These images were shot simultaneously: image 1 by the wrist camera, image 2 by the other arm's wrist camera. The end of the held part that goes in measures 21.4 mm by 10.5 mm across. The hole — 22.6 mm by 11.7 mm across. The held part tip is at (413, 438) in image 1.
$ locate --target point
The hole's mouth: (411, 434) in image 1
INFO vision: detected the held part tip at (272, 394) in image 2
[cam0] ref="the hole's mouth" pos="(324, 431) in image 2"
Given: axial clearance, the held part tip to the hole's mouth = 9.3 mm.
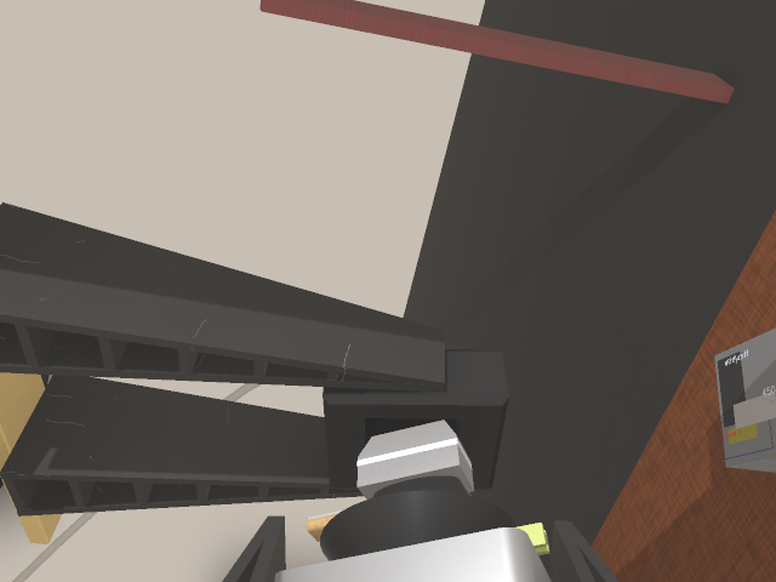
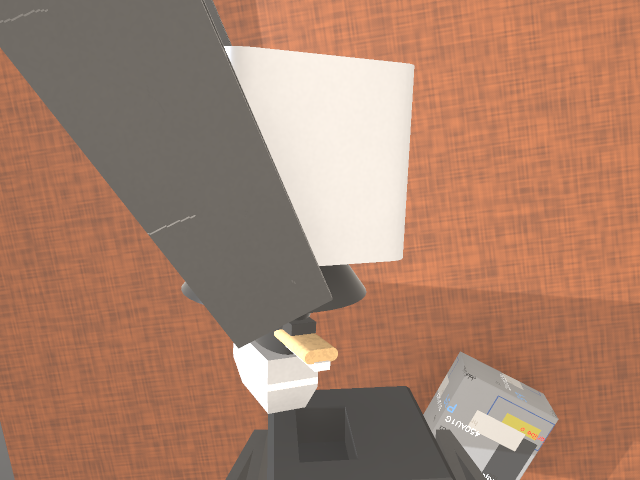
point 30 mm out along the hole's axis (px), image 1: (414, 554)
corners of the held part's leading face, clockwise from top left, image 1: (371, 436), (444, 419), (455, 440), (384, 455)
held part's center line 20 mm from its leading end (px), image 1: (418, 525)
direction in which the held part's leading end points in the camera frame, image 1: [-0.03, -0.69, 0.72]
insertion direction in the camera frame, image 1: [0.00, -0.66, 0.75]
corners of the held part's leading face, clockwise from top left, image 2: (242, 382), (276, 377), (305, 407), (268, 413)
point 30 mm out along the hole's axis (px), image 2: (323, 298)
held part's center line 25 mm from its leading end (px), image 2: (275, 279)
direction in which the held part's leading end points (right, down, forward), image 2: [-0.04, 0.98, 0.17]
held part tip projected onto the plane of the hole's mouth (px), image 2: (273, 434)
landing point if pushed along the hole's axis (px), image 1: (412, 404)
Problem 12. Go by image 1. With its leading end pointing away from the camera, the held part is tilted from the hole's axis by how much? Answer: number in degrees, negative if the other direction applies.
-3
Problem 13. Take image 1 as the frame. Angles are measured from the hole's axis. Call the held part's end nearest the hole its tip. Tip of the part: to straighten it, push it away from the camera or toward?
Away
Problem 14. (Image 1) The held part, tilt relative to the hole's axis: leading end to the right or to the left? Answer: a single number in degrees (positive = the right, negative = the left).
-1
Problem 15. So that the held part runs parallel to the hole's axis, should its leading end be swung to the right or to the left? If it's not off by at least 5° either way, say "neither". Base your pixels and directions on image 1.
neither
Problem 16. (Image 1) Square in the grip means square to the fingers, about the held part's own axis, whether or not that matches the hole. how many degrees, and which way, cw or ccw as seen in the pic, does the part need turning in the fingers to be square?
21° cw
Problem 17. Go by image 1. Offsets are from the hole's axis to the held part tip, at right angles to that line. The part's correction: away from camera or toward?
Away from the camera.
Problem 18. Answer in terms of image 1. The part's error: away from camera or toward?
Toward the camera.
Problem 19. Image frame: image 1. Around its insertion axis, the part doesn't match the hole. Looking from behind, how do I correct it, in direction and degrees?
Clockwise by 21°
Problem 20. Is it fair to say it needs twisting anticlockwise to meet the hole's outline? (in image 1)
No
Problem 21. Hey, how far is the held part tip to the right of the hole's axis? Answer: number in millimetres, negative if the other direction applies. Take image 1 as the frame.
0.4
